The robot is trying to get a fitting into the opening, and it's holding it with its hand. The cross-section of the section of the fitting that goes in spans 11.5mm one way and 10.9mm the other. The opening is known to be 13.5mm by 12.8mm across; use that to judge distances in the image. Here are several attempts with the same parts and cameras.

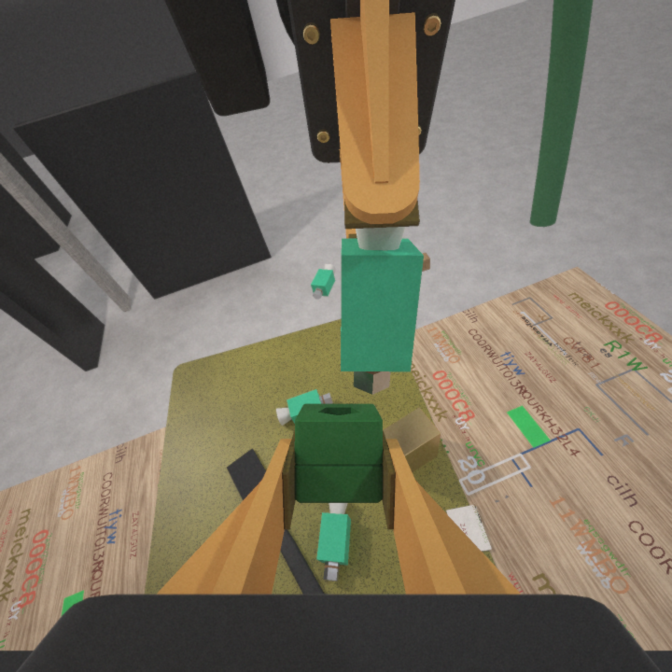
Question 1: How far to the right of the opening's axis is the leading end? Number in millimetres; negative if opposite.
+10.4
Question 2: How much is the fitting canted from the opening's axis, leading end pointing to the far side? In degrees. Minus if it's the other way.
+27
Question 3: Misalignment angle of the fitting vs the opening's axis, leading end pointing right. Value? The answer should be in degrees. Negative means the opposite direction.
-1
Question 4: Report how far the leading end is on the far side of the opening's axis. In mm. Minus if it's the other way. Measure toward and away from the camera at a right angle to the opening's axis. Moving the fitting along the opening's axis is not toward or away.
+0.9
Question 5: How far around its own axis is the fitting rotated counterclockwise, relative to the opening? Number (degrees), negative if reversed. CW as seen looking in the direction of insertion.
0

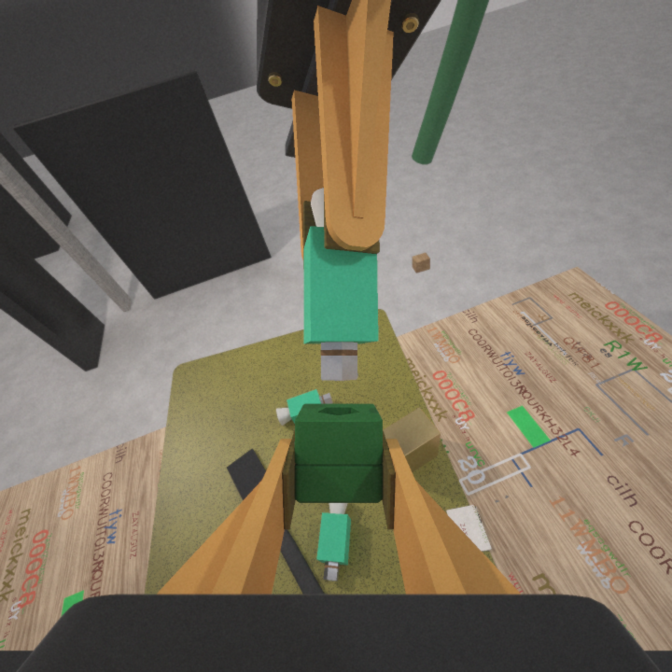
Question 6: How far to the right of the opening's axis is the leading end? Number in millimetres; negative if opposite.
-0.1
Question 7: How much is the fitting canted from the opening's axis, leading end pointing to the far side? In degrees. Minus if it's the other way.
-3
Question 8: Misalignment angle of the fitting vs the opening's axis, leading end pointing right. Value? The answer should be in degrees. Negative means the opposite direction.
0
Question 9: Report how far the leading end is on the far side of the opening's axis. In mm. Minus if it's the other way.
-3.7
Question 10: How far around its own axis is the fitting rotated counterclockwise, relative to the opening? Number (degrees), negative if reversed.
+11

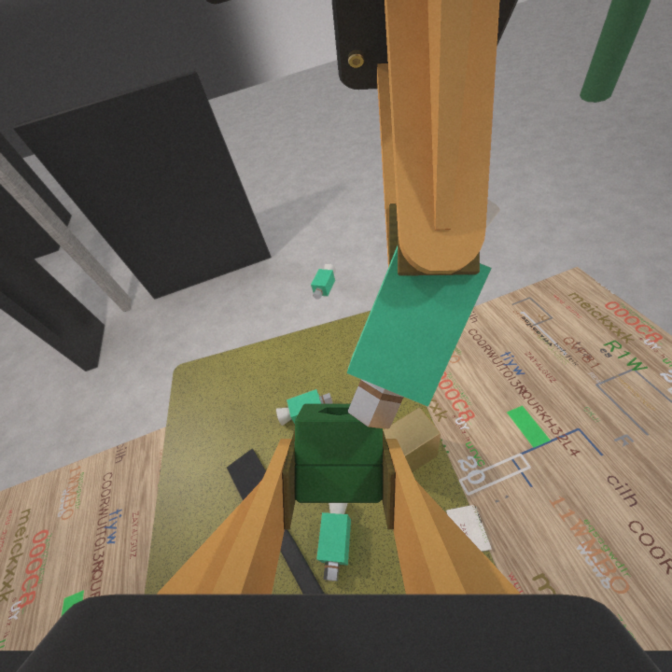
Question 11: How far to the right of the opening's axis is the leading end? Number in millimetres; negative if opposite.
+8.5
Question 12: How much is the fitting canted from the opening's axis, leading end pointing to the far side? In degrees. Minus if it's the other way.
+9
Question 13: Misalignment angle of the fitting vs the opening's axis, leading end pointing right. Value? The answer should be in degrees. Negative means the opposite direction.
-22
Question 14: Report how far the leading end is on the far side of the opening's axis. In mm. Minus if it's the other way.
-21.2
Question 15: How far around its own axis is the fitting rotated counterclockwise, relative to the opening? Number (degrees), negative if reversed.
-4

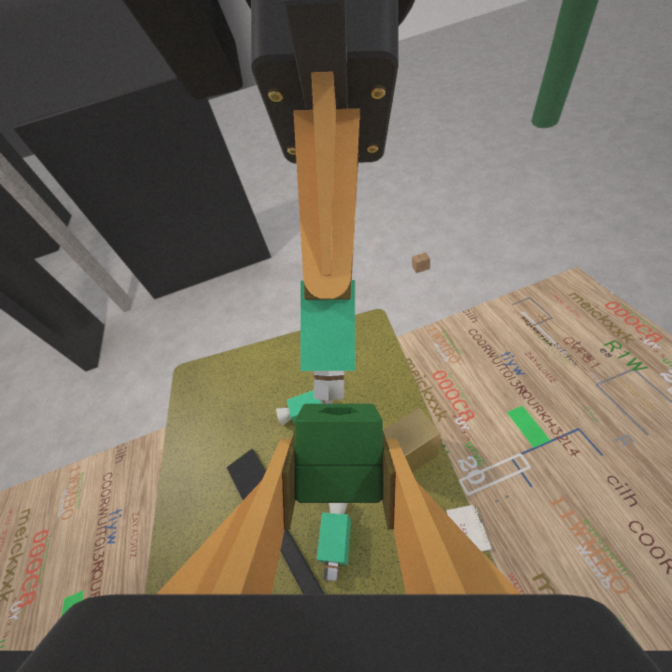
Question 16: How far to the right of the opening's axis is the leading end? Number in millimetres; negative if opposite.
-3.4
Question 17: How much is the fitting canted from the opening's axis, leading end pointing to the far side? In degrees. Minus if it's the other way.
0
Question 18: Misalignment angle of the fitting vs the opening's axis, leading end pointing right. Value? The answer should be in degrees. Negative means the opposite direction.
0
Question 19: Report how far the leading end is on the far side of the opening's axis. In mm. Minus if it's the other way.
+23.0
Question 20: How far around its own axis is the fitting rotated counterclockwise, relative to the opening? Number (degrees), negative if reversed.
-2

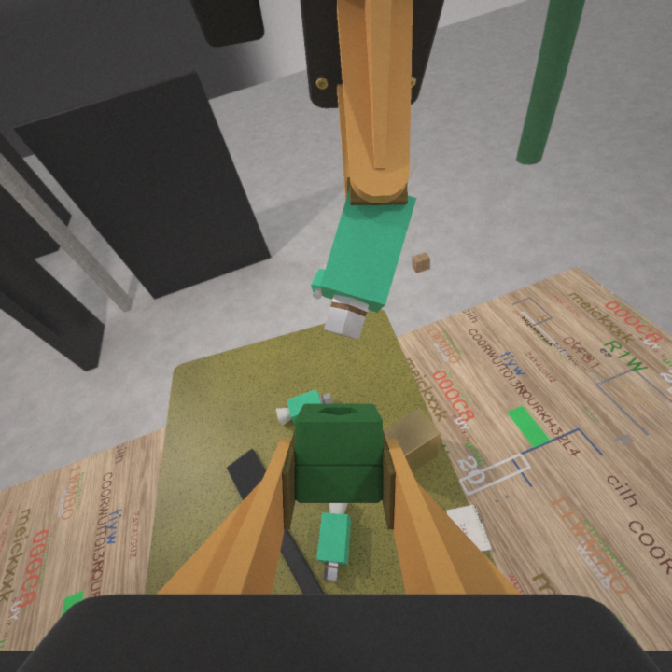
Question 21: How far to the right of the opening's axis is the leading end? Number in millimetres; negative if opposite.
+0.8
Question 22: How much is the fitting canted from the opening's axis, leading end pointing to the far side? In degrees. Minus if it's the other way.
-1
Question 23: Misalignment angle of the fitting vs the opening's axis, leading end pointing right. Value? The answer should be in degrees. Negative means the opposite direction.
-16
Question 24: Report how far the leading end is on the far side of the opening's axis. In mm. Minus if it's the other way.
-1.6
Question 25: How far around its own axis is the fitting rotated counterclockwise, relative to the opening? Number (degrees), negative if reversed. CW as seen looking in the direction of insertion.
0

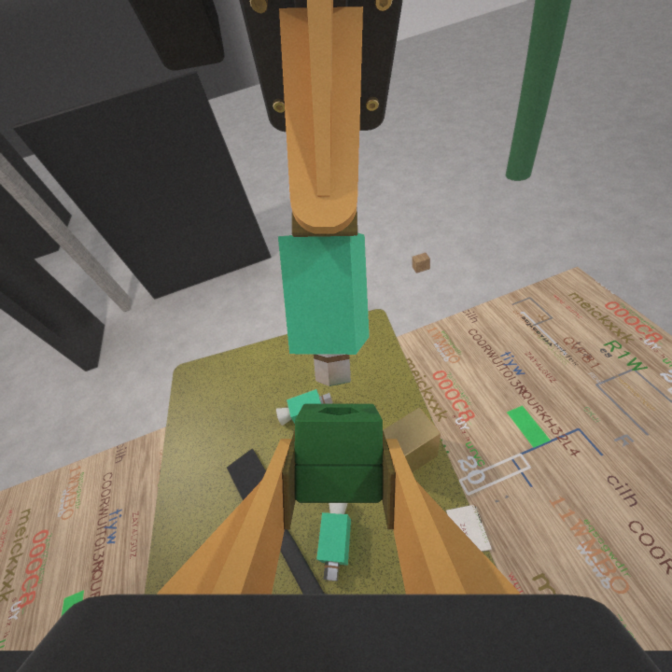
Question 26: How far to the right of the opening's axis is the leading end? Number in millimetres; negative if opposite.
-1.3
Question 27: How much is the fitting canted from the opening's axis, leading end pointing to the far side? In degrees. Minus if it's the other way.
+13
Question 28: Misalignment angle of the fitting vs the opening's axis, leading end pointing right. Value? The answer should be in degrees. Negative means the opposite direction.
+4
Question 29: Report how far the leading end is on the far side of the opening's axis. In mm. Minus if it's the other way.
-1.8
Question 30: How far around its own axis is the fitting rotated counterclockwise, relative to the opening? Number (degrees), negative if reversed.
-15

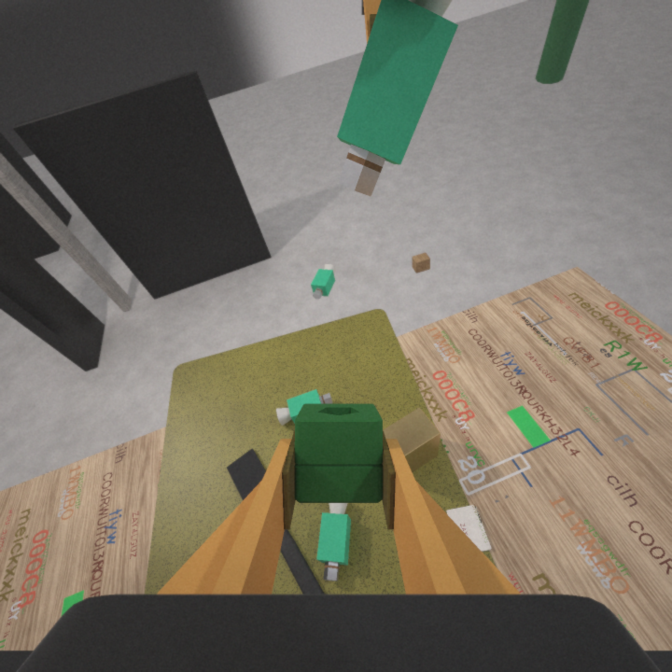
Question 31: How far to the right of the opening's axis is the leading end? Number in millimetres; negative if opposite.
+5.2
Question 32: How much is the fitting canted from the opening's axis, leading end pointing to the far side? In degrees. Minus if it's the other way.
+28
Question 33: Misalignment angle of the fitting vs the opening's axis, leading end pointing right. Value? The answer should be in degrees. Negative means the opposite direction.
-21
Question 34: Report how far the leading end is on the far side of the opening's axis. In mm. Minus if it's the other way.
+0.9
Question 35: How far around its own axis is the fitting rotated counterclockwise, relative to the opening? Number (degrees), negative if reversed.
+2

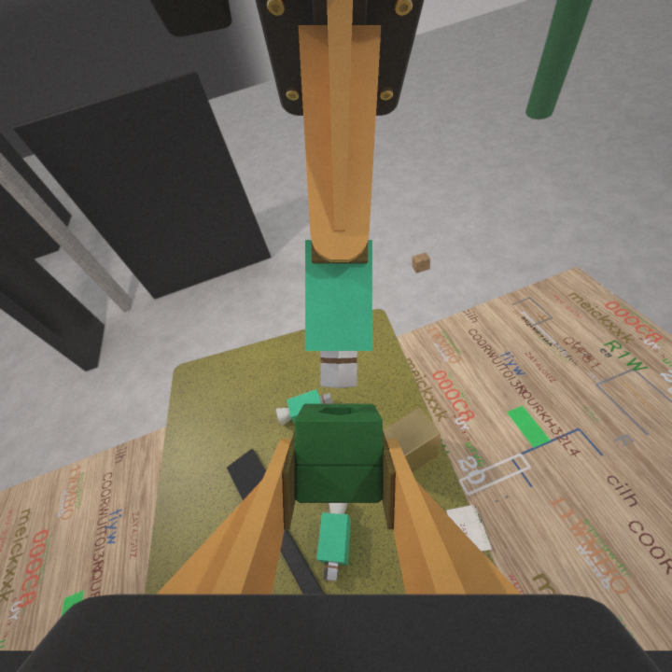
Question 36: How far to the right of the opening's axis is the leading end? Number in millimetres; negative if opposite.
0.0
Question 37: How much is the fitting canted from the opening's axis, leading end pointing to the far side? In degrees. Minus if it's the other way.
0
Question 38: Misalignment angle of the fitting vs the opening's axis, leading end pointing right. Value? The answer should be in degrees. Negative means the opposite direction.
0
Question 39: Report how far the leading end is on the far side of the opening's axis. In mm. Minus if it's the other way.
0.0
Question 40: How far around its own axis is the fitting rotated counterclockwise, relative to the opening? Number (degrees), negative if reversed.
0
